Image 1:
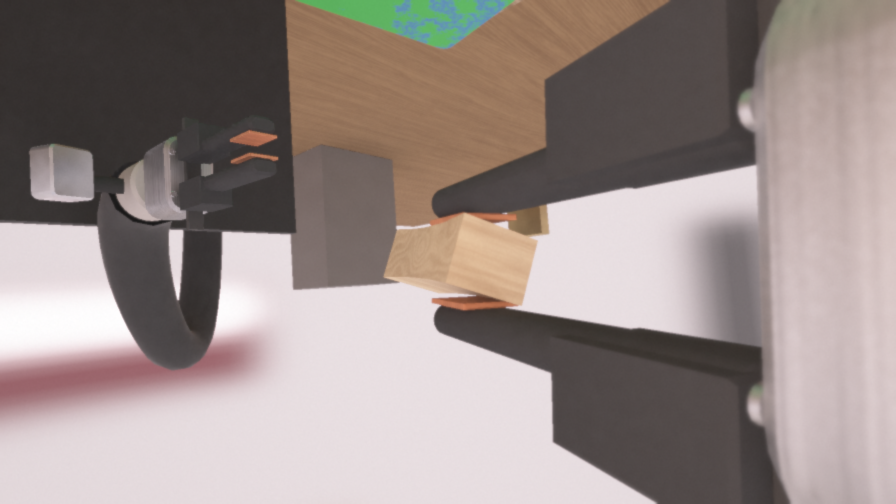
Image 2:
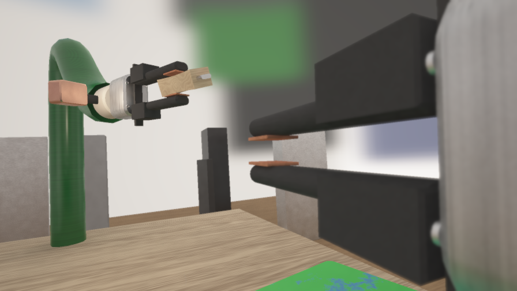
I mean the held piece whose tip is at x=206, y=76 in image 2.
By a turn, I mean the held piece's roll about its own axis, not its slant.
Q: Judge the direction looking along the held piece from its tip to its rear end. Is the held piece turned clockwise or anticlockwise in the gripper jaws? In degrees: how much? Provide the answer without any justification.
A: anticlockwise, 18°

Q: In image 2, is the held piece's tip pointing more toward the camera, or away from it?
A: toward

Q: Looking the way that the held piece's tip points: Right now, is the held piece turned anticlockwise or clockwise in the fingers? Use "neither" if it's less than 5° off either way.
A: clockwise
